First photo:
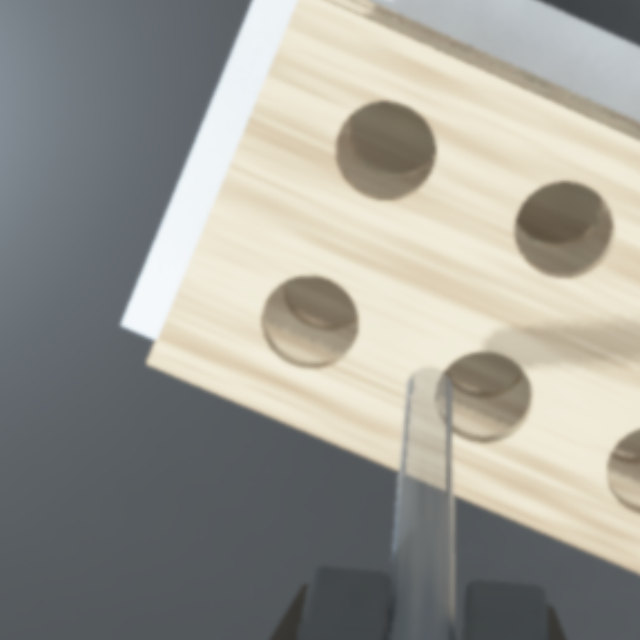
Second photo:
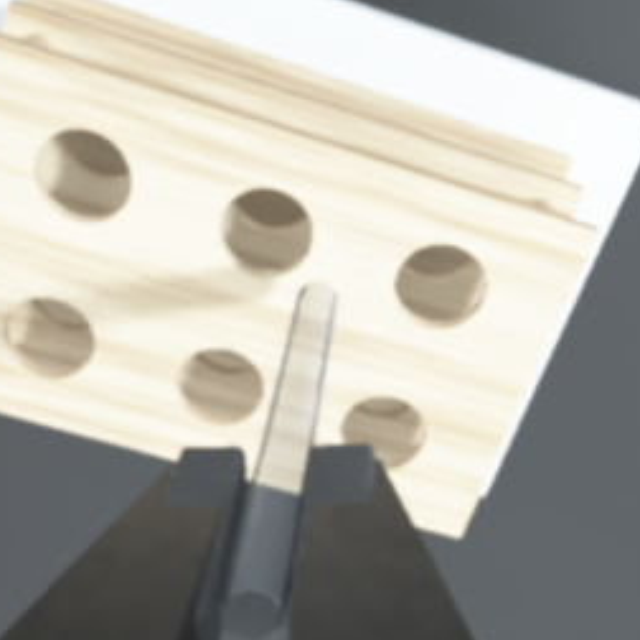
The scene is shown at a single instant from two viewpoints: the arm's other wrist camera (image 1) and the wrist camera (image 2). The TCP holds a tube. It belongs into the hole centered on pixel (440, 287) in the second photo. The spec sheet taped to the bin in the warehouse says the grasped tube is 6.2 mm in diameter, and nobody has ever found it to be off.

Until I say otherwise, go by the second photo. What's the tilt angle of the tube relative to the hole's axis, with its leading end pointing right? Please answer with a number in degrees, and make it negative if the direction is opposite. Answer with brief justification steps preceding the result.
Leading end at (317, 300)
50 mm back along its center line: (279, 484)
If it were straight, that would be at (297, 505)
The difference has a component of 17.7 px left
At about 9.33 px/mm, that's 17.7 / 9.33 = 1.9 mm
Its tail end leans asin(1.9 / 50) = 2° that way, so its leading end points right
Final answer: 2

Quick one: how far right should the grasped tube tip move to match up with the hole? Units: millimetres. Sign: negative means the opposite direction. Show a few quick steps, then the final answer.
Leading end at (317, 300), hole at (440, 287)
Gap along the axis ≈ 11.3 mm
Pushed straight in, it lands at (321, 266)
Its miss has a component of 119.5 px left
Scale that way ≈ 6.7 px/mm
Offset = 119.5 / 6.7 = 17.8 mm
Final answer: 17.8

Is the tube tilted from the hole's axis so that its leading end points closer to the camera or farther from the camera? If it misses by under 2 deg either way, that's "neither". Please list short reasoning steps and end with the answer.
If it were straight, the tube would be seen about 26° from end-on
It's seen about 23° from end-on
Its tail end leans 26 - 23 = 3° closer to the camera, so its leading end points farther from the camera
Final answer: farther

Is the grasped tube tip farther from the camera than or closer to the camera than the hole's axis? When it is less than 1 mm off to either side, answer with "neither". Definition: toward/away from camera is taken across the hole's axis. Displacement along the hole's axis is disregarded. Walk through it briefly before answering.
The second photo: leading end at (317, 300), hole at (440, 287)
The first photo: leading end at (428, 388), hole at (310, 322)
Let g be the gap along the axis, d the offset away from the second photo's camera, and s the offset to the right in the second photo
s ≈ -17.8 mm
In the second photo it looks 0.1 mm out along the axis: 0.43 g + 0.9 d + 0.1 s = 0.1
In the first photo it looks 1.3 mm out along the axis: 0.36 g - 0.88 d + 0.32 s = 1.3
Solving: g = 11.3 mm, d = -3.3 mm
Final answer: closer

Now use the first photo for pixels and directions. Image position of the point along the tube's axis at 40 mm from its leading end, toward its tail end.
(422, 569)

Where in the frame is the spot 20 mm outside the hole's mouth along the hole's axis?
(285, 375)

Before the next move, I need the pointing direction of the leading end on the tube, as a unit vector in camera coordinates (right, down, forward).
[-0.01, -0.24, 0.97]

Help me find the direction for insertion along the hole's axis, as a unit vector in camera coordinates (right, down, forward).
[0.02, -0.18, 0.98]

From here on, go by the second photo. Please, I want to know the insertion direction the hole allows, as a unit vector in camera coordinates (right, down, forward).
[0.01, -0.56, 0.83]

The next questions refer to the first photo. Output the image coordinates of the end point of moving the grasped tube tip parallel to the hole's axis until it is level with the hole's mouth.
(432, 357)

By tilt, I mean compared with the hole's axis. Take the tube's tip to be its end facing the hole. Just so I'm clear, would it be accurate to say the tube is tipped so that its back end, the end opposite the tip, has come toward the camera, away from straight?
No

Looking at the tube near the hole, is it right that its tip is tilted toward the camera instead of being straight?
Yes
